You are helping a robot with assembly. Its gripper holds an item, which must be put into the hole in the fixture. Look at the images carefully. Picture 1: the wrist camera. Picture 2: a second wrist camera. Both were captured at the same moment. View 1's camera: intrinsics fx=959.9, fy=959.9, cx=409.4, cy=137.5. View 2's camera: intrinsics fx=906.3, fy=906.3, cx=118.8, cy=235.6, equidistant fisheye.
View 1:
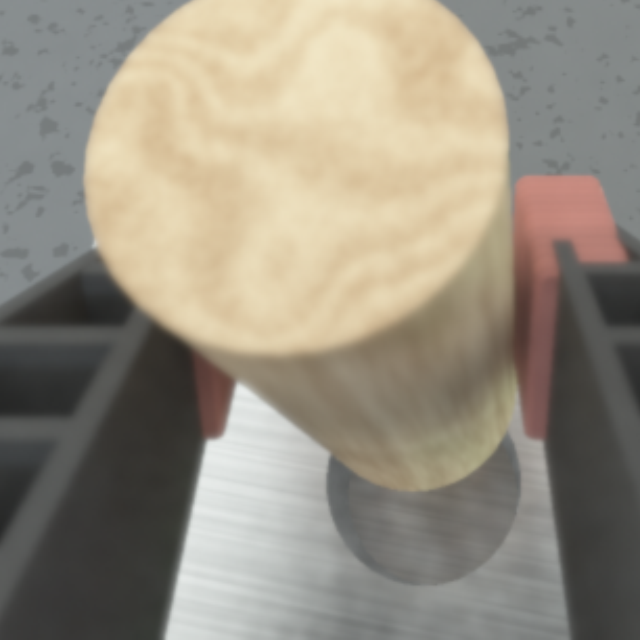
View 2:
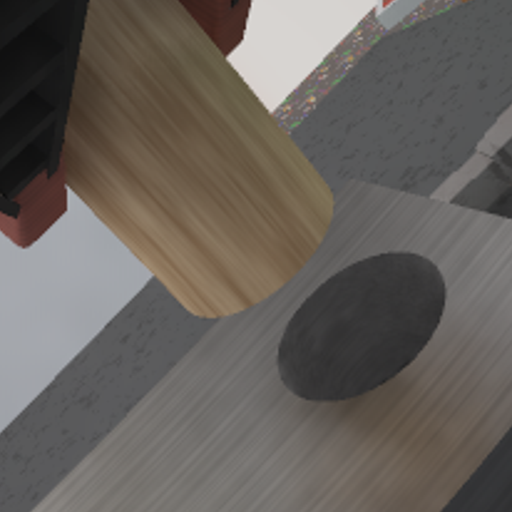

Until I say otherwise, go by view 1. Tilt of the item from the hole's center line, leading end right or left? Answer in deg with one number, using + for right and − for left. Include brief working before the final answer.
Leading end at (413, 382)
50 mm back along its center line: (332, 219)
If it were straight, that would be at (354, 235)
The difference has a component of 22.4 px left
At about 15.73 px/mm, that's 22.4 / 15.73 = 1.4 mm
Its rear end leans asin(1.4 / 50) = 2° that way, so its leading end points right
=> 2
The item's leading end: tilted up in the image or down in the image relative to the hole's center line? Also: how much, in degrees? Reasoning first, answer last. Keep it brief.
Leading end at (413, 382)
50 mm back along its center line: (332, 219)
If it were straight, that would be at (354, 235)
The difference has a component of 16.5 px up in the image
At about 15.03 px/mm, that's 16.5 / 15.03 = 1.1 mm
Its rear end leans asin(1.1 / 50) = 1° that way, so its leading end points down in the image
=> down, 1°
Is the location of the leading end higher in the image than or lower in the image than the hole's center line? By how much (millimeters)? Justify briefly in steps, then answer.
Leading end at (413, 382), hole at (422, 478)
Gap along the axis ≈ 13.1 mm
Pushed straight in, it lands at (421, 402)
Its miss has a component of 75.7 px up in the image
Scale that way ≈ 8.64 px/mm
Offset = 75.7 / 8.64 = 8.8 mm
=> higher, 8.8 mm
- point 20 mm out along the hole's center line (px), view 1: (409, 459)
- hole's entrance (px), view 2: (358, 323)
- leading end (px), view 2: (254, 244)
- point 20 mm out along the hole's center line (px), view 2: (270, 206)
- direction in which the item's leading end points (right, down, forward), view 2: [0.64, 0.66, 0.39]
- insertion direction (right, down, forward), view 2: [0.61, 0.68, 0.40]
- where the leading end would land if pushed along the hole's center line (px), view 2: (310, 314)
